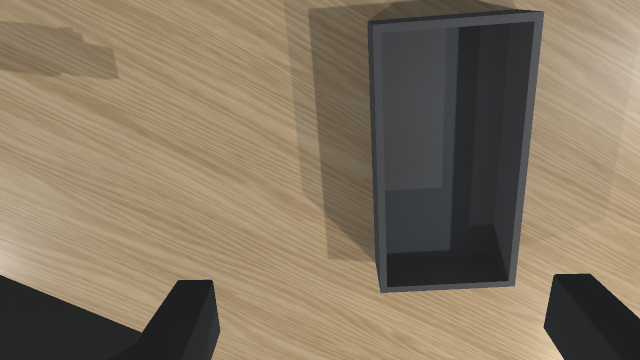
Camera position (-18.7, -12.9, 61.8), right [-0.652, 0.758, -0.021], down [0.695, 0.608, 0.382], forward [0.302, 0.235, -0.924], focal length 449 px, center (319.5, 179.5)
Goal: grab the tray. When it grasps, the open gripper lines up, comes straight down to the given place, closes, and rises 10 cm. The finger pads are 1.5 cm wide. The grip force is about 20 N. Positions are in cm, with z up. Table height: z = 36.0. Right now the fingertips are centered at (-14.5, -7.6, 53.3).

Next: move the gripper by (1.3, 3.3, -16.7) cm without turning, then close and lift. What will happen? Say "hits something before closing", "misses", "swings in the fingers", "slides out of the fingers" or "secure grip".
secure grip

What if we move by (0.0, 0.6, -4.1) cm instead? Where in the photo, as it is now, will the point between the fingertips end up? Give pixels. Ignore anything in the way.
(380, 231)

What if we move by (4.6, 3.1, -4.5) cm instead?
(342, 348)

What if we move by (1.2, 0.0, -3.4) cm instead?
(342, 258)
